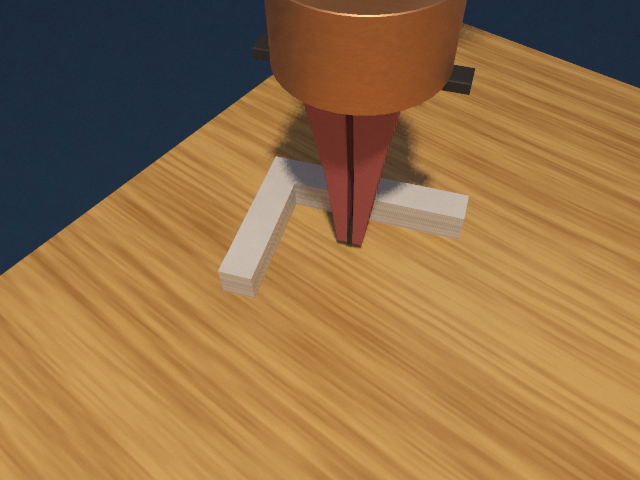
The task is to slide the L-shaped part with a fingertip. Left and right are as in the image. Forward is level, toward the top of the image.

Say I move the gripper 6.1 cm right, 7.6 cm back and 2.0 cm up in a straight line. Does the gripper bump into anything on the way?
No.
